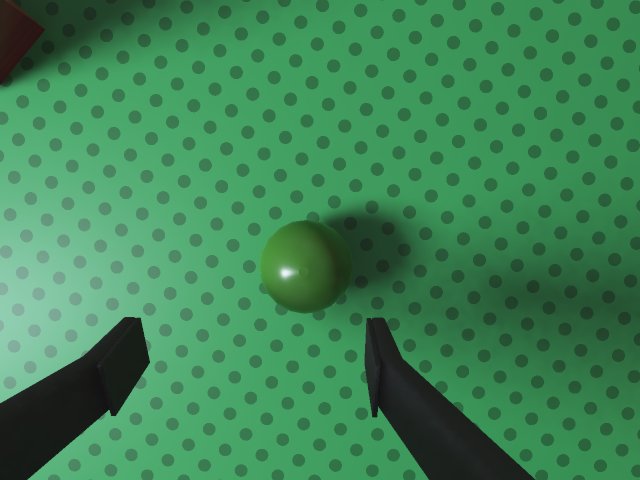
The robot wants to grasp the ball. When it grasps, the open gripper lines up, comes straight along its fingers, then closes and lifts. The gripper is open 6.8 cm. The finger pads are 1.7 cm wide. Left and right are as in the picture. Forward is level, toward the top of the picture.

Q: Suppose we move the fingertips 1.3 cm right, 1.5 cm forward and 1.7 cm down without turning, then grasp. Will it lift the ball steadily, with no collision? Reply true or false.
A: false

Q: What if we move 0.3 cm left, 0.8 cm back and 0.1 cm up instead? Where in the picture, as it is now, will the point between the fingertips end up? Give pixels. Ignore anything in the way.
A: [244, 366]
